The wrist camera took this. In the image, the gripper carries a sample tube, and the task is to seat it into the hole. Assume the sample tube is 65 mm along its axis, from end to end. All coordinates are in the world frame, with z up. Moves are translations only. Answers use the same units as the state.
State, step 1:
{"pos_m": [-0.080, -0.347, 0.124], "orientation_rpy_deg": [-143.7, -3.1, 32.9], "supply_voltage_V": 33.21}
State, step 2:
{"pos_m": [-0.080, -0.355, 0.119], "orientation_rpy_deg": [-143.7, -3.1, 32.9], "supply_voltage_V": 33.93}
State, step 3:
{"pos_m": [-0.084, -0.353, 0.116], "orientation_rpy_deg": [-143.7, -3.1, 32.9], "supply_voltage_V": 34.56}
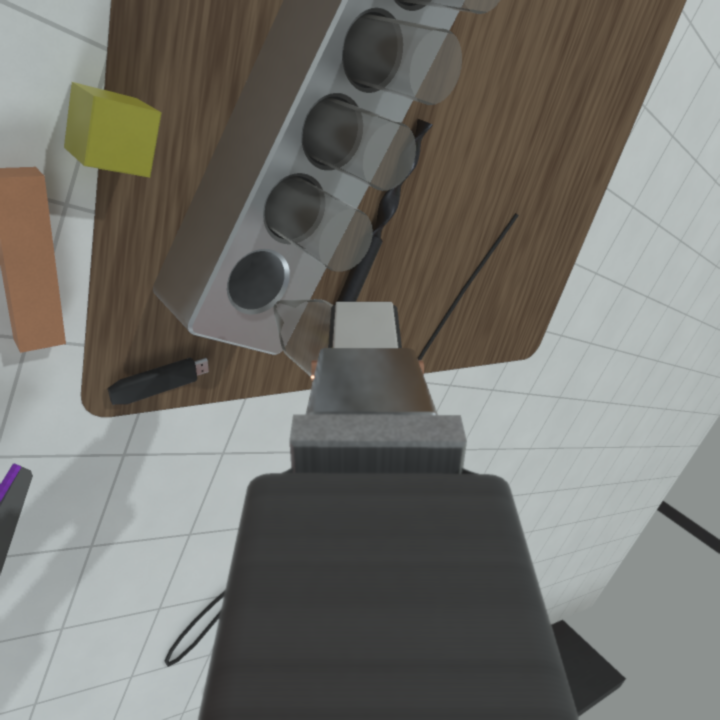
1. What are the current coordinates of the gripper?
[-0.084, -0.353, 0.116]
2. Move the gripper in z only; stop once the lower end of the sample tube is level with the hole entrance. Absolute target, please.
[-0.084, -0.353, 0.089]
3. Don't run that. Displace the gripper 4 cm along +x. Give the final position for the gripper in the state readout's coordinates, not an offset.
[-0.044, -0.353, 0.116]
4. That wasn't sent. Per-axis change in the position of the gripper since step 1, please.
[-0.004, -0.006, -0.008]
